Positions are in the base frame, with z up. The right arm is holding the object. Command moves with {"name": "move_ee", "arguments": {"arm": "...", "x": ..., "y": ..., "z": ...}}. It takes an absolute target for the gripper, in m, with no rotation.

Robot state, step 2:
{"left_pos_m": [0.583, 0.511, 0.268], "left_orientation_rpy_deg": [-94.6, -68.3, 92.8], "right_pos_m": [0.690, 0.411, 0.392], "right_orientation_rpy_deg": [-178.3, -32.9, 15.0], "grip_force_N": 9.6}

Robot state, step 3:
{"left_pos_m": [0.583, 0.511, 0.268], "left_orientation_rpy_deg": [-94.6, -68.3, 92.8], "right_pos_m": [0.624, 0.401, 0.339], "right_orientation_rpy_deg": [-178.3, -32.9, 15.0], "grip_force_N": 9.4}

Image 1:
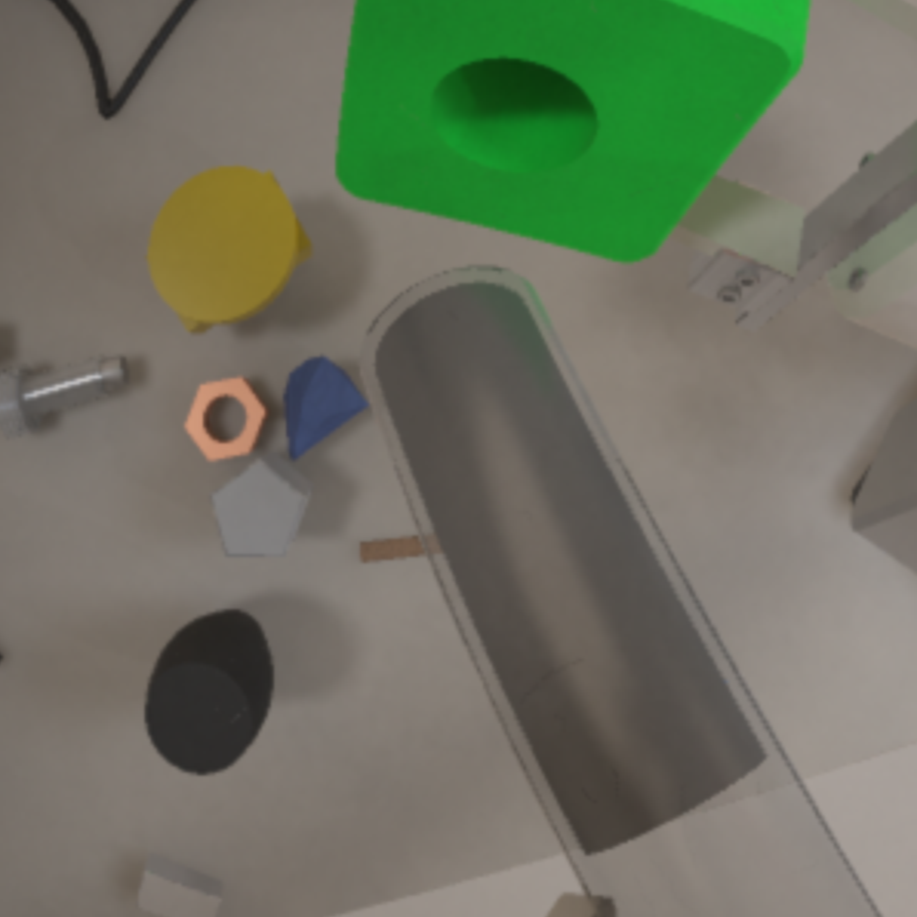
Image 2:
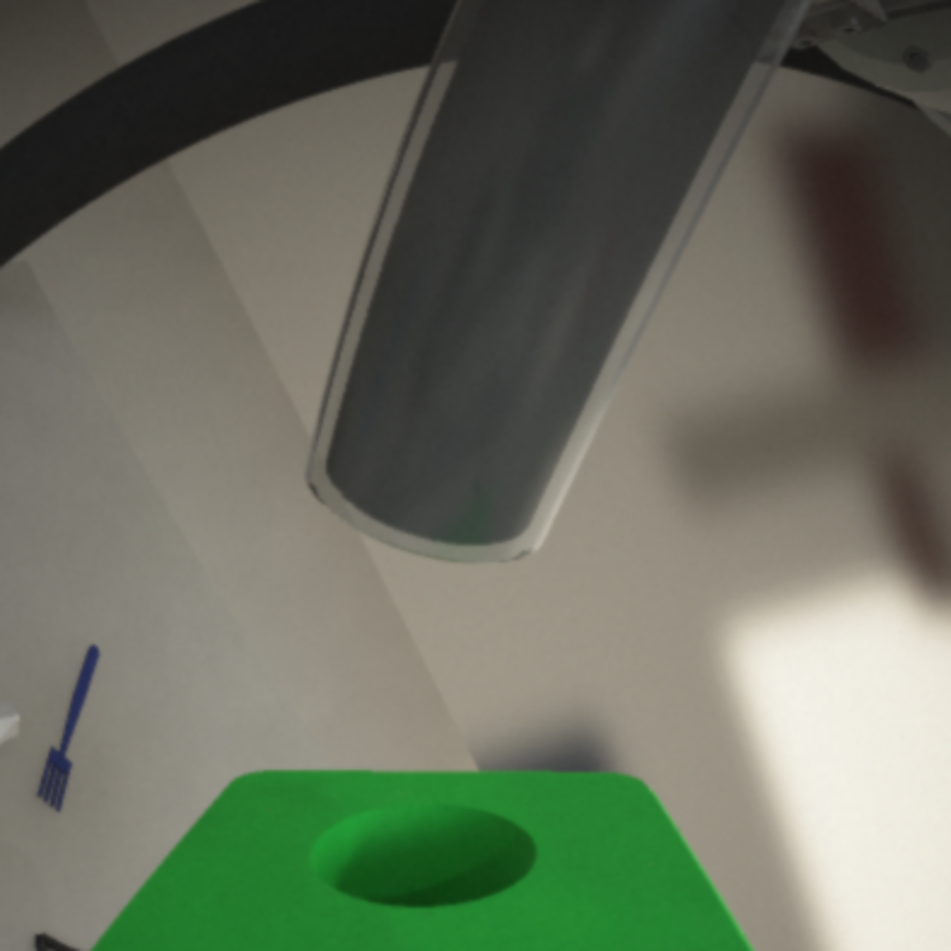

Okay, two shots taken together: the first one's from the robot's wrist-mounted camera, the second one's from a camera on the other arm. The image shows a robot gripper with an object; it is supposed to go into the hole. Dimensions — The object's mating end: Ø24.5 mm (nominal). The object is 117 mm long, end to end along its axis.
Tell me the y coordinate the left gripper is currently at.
0.511 m

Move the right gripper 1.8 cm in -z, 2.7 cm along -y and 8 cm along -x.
{"name": "move_ee", "arguments": {"arm": "right", "x": 0.544, "y": 0.374, "z": 0.321}}
